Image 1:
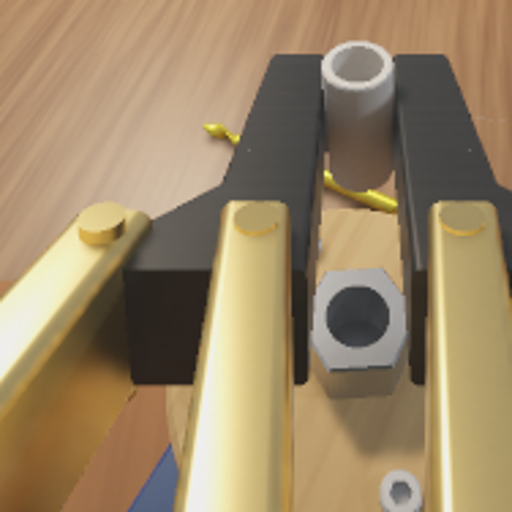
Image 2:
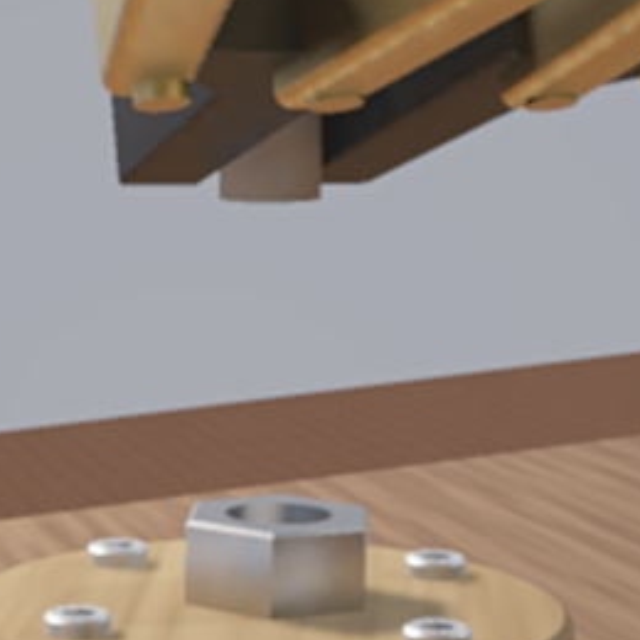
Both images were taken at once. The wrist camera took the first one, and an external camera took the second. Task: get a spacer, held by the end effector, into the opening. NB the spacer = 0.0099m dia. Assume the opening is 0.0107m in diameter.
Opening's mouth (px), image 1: (357, 315)
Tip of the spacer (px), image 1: (361, 165)
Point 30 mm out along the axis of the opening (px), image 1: (357, 195)
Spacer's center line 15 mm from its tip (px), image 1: (358, 93)
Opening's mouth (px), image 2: (278, 513)
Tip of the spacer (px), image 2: (270, 198)
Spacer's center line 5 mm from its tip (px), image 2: (270, 147)
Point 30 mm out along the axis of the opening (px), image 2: (286, 206)
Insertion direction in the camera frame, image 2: [-0.02, 0.98, 0.19]
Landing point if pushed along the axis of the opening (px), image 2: (263, 503)
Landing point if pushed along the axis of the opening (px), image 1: (360, 285)
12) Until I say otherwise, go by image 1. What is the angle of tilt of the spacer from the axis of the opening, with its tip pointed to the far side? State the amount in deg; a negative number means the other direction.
0
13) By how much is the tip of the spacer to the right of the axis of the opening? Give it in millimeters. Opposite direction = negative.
0.6
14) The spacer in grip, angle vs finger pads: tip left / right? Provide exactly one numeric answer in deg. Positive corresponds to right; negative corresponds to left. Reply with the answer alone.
1
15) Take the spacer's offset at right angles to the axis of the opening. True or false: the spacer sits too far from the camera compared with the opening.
True
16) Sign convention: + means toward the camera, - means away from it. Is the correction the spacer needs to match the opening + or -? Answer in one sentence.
The correction is +.
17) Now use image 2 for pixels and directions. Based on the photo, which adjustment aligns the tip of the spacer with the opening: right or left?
Right
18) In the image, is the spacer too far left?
Yes
